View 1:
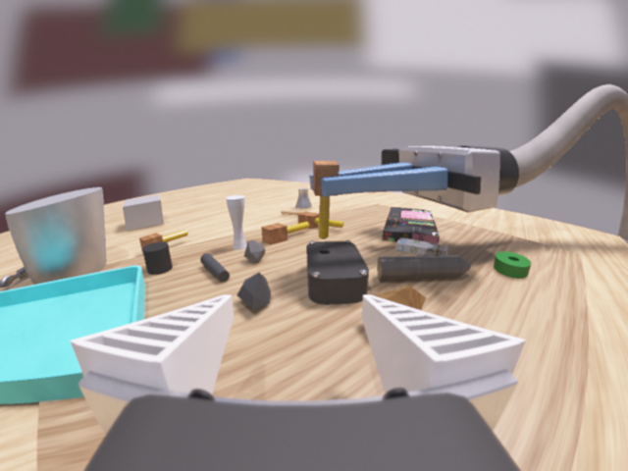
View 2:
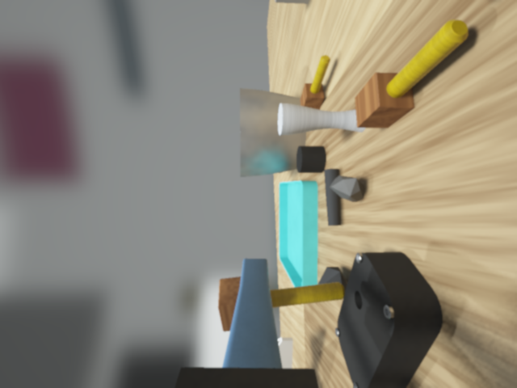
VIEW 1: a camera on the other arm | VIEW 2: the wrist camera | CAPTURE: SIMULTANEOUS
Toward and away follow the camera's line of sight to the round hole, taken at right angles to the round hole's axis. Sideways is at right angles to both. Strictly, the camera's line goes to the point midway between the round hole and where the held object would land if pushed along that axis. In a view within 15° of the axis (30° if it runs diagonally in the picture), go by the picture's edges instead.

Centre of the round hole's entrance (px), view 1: (324, 252)
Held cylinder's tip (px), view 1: (323, 237)
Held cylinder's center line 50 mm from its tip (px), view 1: (325, 177)
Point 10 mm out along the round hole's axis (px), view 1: (324, 240)
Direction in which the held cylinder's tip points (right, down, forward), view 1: [-0.02, 0.92, 0.40]
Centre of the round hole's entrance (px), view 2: (358, 300)
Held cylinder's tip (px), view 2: (343, 290)
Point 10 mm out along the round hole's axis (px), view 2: (339, 300)
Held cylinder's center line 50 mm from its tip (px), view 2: (244, 302)
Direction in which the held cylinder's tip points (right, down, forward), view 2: [0.99, -0.10, 0.04]
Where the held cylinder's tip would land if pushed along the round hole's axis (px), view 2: (361, 289)
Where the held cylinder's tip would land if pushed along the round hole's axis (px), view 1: (323, 248)
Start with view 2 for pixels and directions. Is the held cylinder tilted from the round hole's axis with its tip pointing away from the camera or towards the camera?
Towards
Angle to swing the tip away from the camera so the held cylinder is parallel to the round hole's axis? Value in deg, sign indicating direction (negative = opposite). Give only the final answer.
3.4
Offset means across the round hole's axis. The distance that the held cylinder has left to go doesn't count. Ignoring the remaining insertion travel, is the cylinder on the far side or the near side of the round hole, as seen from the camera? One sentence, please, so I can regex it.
It is on the near side.
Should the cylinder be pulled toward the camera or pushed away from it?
pushed
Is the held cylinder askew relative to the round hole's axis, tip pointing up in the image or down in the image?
Up
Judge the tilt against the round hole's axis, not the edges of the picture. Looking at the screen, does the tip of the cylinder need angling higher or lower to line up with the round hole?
Lower
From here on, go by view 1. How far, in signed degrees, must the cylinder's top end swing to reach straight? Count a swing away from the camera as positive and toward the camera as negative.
+5.3°
